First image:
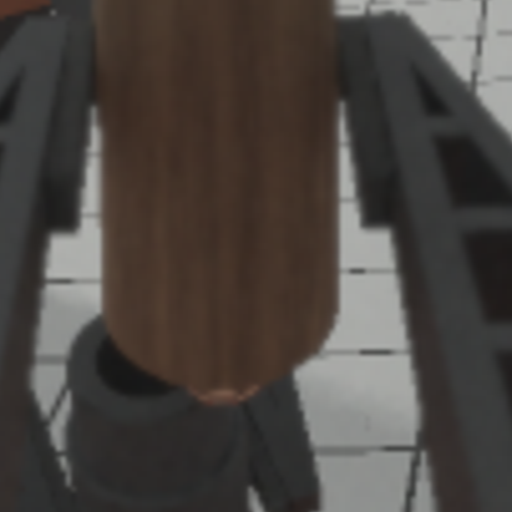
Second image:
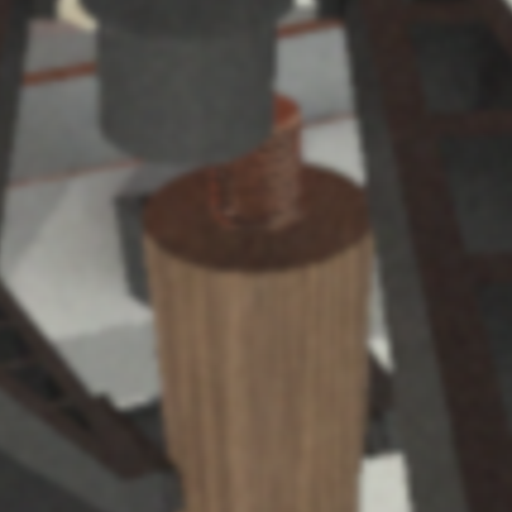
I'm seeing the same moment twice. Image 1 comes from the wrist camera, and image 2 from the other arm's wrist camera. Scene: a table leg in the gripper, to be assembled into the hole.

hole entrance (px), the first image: (145, 358)
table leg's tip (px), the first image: (222, 371)
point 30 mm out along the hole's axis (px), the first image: (115, 125)
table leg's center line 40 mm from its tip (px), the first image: (216, 29)
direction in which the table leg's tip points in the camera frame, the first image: [0.03, 0.82, 0.56]
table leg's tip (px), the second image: (255, 108)
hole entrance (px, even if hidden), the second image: (186, 126)
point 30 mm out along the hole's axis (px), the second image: (186, 417)
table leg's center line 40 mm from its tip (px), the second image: (266, 479)
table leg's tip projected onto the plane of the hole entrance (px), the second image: (255, 100)
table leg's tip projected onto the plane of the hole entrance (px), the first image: (222, 376)
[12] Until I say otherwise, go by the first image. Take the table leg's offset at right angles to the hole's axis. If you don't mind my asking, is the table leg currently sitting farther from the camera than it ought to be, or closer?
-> closer
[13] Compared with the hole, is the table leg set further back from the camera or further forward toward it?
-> Further forward
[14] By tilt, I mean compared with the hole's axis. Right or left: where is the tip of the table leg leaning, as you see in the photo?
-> left
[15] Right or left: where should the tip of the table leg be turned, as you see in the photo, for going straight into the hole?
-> right
